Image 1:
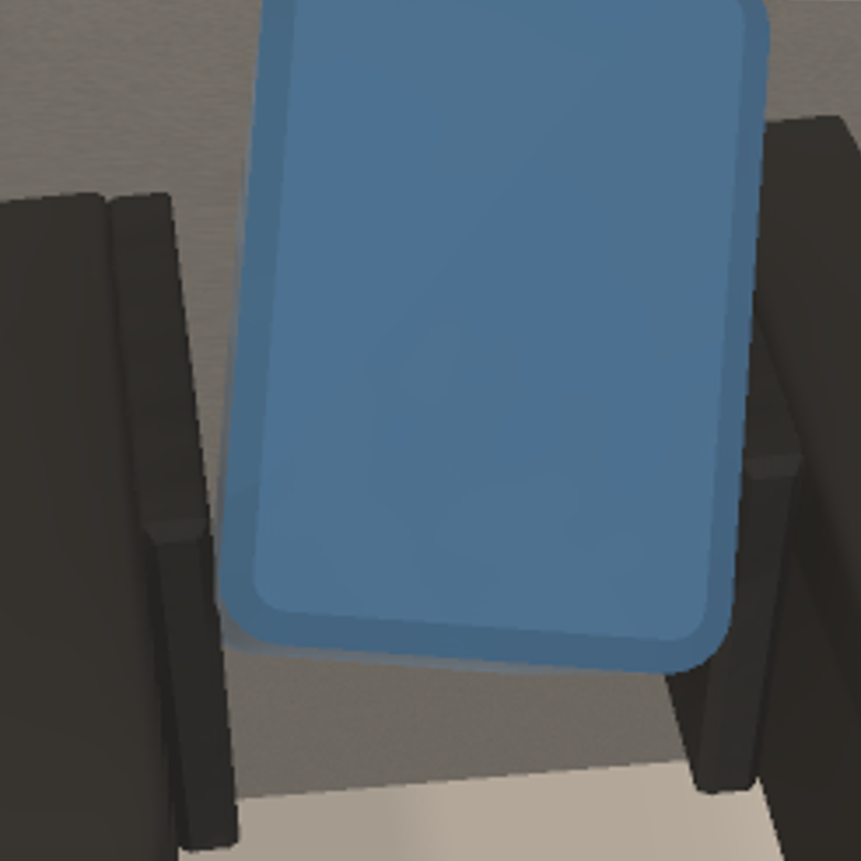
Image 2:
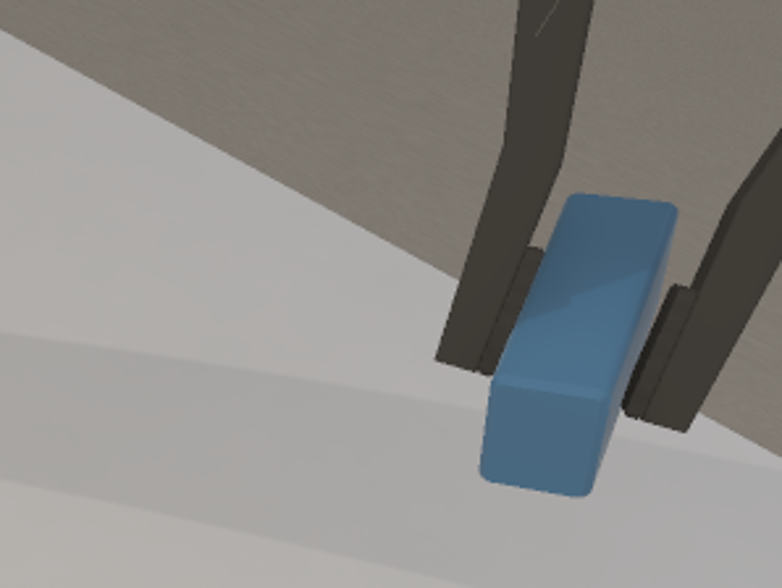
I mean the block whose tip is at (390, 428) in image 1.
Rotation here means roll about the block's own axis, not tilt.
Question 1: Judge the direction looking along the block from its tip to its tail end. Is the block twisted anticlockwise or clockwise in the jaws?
anticlockwise
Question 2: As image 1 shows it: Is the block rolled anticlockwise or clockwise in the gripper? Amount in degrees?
10° clockwise
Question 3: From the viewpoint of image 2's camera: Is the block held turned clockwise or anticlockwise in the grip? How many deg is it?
10° anticlockwise
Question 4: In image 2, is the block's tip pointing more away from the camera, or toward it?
toward
